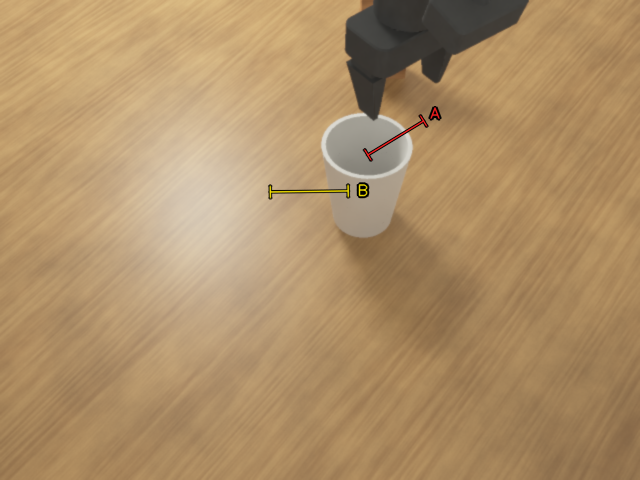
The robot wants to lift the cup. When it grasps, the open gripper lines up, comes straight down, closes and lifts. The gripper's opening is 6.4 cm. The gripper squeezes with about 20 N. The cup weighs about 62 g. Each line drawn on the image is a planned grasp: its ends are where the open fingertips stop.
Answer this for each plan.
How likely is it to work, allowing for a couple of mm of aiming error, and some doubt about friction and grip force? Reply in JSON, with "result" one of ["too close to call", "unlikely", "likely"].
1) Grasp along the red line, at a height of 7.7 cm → {"result": "likely"}
